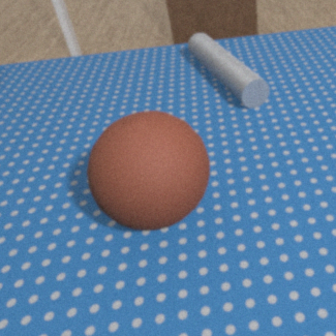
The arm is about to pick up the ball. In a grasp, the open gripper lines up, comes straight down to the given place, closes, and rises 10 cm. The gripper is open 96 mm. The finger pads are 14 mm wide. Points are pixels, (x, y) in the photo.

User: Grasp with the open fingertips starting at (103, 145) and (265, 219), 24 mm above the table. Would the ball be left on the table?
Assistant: No
